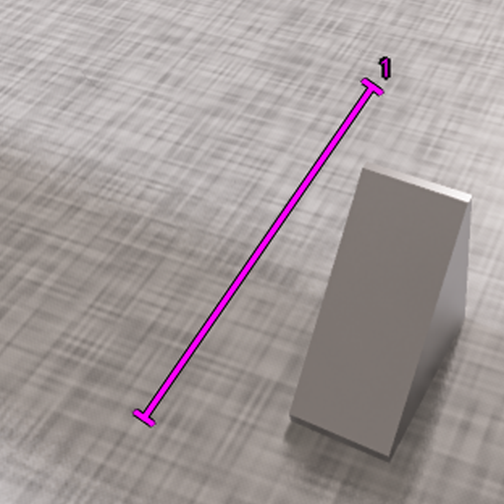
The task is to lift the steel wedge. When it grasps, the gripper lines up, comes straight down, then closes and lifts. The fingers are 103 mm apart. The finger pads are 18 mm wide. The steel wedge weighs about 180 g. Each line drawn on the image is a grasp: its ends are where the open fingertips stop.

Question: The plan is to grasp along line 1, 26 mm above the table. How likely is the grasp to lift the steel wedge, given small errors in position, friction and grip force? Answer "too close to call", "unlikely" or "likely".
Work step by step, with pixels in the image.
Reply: Open fingertips: (144, 417) and (372, 86)
Way in: clear.
Between the pads: nothing. They close 8 mm to the side of it.
Answer: unlikely
